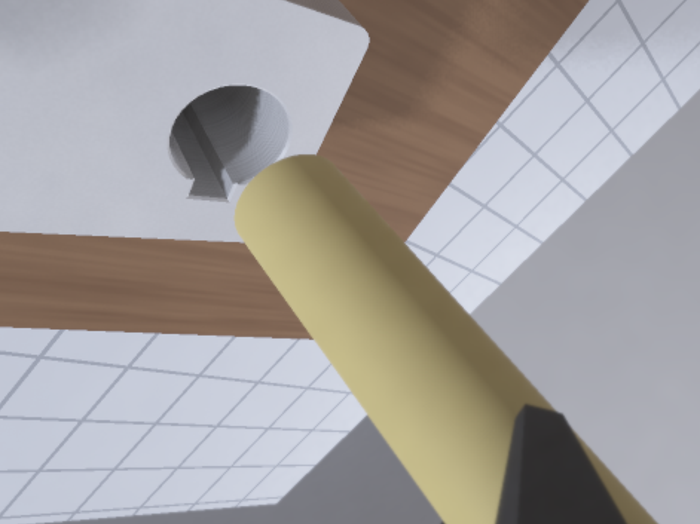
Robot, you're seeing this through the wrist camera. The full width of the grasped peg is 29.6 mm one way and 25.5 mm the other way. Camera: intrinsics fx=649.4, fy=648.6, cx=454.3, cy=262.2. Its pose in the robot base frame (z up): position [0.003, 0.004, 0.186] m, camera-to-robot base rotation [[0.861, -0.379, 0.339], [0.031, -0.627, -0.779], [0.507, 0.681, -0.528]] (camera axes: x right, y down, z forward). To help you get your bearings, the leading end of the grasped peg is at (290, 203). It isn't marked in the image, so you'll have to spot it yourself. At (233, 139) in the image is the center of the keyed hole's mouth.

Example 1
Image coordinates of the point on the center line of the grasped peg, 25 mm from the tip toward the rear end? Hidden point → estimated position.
(350, 278)
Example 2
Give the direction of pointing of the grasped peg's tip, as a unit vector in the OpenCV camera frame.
[-0.60, -0.64, 0.48]
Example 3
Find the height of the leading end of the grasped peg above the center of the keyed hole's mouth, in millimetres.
30.0
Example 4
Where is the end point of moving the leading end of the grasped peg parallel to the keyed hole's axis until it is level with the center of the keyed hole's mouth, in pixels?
(244, 124)
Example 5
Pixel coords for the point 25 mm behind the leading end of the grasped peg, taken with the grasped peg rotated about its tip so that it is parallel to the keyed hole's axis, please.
(337, 283)
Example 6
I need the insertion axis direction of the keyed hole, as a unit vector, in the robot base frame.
[0.00, 0.00, -1.00]
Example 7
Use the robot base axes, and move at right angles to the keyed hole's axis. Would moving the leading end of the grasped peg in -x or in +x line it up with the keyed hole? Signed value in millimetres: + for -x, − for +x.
+3.5
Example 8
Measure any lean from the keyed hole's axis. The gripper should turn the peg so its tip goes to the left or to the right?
So the tip goes to the right.
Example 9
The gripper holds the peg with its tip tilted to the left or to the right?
The tip is tilted to the left.
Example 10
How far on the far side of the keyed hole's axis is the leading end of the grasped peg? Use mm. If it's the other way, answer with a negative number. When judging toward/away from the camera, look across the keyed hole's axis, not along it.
-2.4
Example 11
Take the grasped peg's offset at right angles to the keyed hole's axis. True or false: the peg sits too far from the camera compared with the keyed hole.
False
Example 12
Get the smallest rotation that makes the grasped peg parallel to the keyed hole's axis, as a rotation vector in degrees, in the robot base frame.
[-1, -7, 0]
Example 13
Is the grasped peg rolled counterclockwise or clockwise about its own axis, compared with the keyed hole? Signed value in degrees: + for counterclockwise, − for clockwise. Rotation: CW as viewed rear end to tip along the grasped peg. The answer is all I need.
+10
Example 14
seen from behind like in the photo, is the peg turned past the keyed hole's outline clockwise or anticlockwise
anticlockwise
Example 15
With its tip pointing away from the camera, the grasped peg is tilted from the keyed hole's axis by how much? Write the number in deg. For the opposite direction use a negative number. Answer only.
-2
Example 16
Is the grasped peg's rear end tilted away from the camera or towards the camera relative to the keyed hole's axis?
Away
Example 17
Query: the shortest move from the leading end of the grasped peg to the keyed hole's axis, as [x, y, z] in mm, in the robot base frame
[-3.5, -3.1, 0.0]
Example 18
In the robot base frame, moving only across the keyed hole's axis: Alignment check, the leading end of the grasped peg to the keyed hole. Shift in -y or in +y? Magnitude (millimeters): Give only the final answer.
3.1 mm -y
